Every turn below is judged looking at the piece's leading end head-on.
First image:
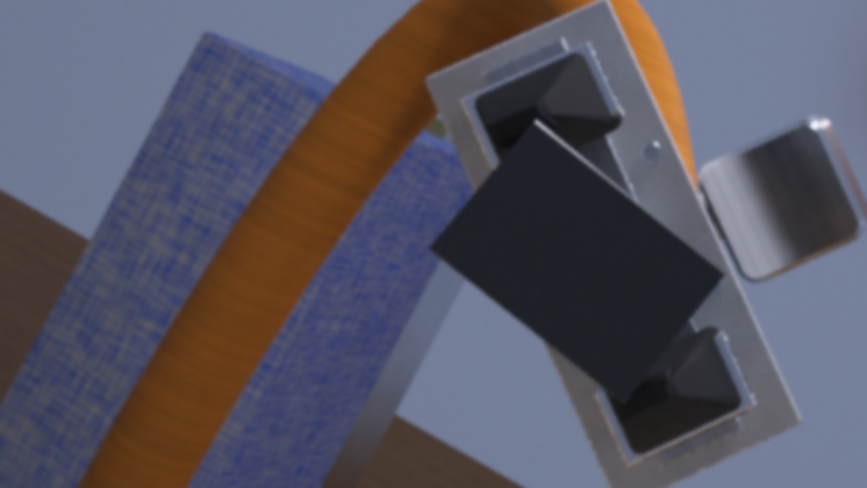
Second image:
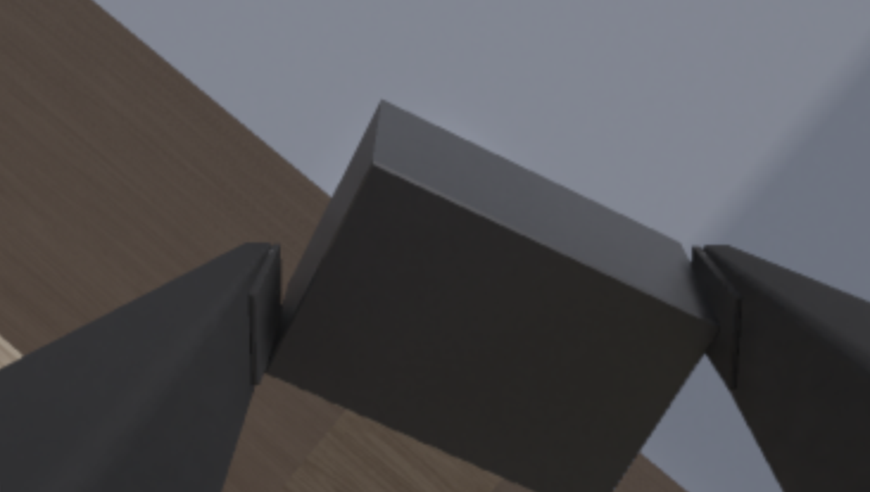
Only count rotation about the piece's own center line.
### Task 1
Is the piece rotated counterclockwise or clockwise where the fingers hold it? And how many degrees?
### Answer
27 degrees counterclockwise
